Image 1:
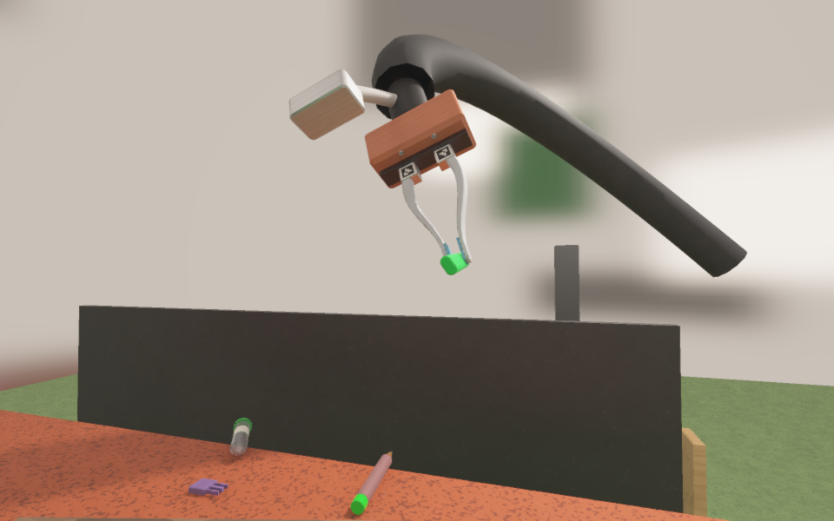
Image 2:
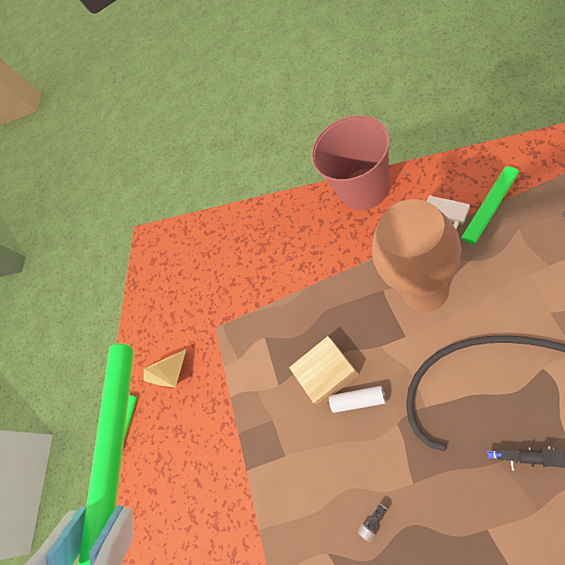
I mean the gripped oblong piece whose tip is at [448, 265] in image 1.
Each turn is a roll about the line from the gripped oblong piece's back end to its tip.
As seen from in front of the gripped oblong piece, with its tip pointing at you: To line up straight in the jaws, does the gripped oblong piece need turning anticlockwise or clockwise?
Clockwise
